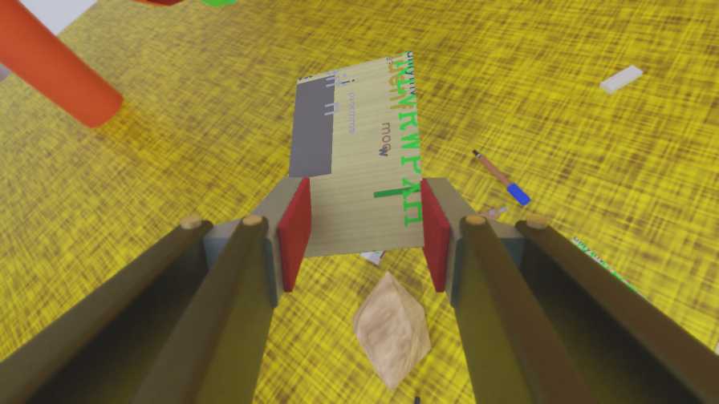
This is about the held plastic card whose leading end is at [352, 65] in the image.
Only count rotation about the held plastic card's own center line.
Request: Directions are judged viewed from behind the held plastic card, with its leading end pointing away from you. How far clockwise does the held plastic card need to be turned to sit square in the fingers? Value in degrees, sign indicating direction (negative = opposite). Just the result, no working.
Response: 18
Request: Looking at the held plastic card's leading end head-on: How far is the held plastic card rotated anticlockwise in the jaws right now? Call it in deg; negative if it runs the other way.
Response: -18
